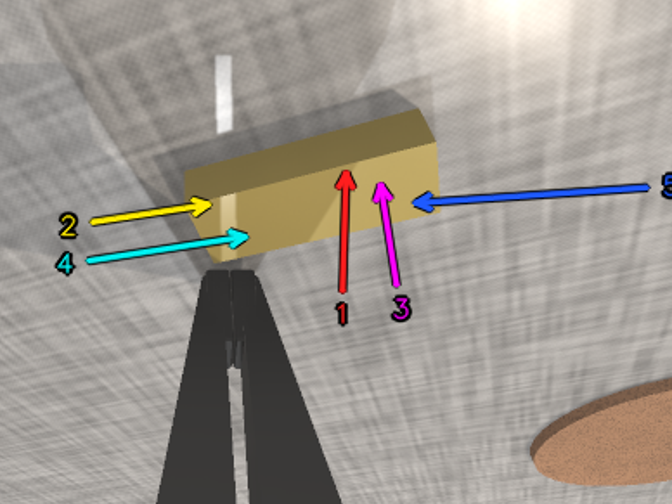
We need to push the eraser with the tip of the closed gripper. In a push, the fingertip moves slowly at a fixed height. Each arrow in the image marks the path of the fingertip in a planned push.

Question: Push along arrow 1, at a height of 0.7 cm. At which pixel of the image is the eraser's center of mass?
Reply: [309, 191]

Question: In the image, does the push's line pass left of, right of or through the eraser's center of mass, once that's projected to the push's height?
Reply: Right of it

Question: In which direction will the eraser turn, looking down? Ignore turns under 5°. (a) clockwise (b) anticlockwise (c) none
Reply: b
